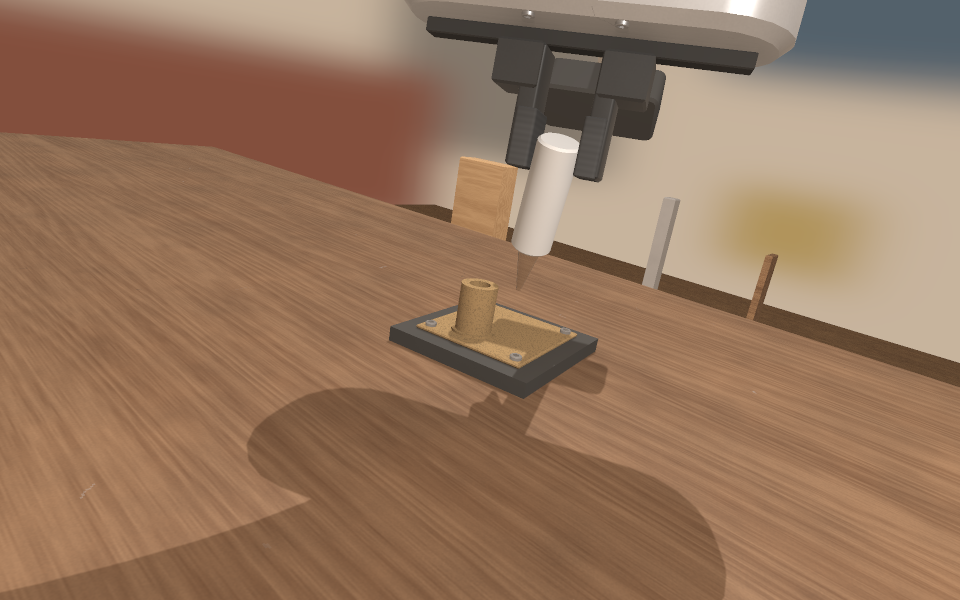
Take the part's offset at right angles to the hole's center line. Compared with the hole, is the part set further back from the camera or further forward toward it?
Further forward
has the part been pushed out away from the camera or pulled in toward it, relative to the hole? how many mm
pulled in toward the camera, 28.9 mm
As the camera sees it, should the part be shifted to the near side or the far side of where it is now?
the far side
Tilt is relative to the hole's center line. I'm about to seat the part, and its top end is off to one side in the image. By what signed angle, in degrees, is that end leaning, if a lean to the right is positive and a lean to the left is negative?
4°
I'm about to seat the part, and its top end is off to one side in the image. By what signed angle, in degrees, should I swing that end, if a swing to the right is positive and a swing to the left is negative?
-4°
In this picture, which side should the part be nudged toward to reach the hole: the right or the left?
It should be nudged toward the left.
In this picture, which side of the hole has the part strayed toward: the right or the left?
It has strayed toward the right.
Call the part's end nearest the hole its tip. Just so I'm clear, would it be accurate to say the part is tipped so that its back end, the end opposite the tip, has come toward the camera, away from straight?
Yes
